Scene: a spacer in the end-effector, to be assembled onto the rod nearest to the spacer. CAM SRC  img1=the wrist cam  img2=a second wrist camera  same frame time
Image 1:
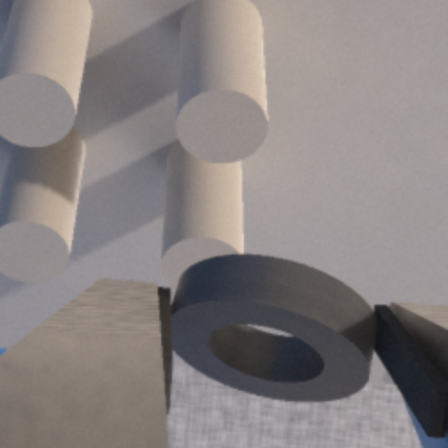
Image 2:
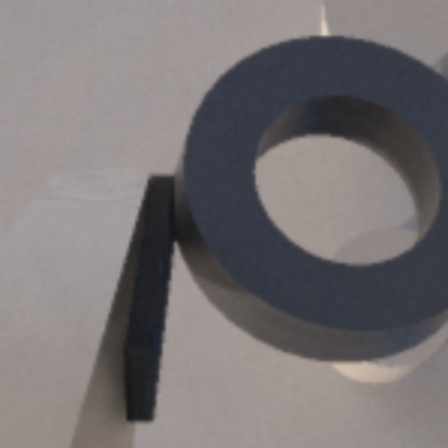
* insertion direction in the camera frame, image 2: [0.00, 0.15, 0.99]
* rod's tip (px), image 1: [221, 127]
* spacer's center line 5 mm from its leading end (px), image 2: [345, 184]
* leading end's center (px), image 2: [328, 215]
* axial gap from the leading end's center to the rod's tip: 29.8 mm
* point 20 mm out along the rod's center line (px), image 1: [222, 227]
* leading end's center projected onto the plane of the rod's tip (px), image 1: [266, 147]
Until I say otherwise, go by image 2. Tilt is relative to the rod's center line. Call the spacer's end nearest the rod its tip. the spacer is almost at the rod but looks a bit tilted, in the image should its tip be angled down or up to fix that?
its tip should be angled up.
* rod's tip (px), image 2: [391, 296]
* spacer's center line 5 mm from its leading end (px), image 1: [266, 347]
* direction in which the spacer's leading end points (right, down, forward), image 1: [0.28, -0.79, 0.55]
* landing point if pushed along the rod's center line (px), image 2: [318, 264]
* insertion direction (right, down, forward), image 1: [0.08, -0.60, 0.79]
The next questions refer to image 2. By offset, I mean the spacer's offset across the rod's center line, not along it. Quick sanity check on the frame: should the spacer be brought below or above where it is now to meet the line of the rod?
Below
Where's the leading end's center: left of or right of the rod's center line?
left
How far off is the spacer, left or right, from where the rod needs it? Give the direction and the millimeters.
6.2 mm left
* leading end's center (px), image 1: [275, 307]
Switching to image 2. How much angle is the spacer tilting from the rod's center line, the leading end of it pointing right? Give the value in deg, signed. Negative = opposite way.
-11
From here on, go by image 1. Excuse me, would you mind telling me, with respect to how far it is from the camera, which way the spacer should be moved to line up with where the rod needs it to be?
Nearer the camera
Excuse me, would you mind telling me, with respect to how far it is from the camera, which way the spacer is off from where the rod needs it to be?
Too far from the camera
